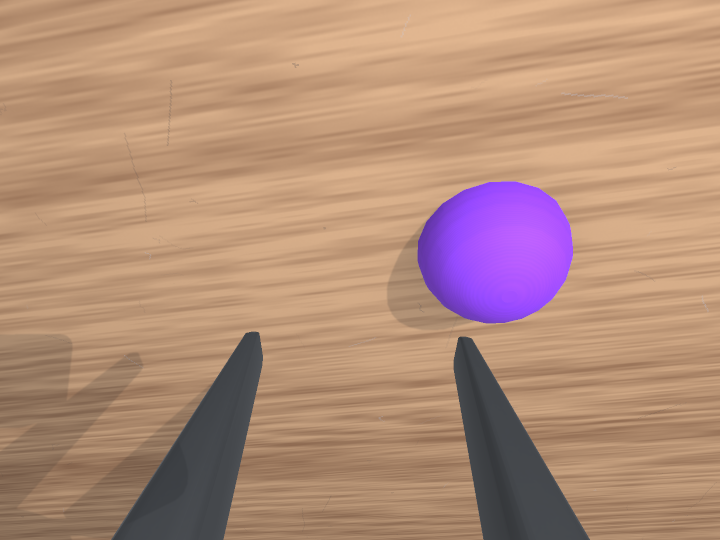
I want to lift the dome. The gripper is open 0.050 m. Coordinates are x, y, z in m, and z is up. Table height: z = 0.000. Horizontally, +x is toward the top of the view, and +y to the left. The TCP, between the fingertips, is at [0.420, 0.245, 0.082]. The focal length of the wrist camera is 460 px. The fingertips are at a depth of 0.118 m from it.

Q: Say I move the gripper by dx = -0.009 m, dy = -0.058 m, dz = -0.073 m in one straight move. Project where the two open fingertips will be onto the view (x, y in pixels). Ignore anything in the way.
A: [444, 228] and [571, 231]

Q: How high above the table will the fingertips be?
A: 0.009 m

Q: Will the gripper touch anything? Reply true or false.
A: true

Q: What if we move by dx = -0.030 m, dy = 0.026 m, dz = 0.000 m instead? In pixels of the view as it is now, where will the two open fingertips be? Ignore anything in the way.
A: [187, 414] and [356, 418]
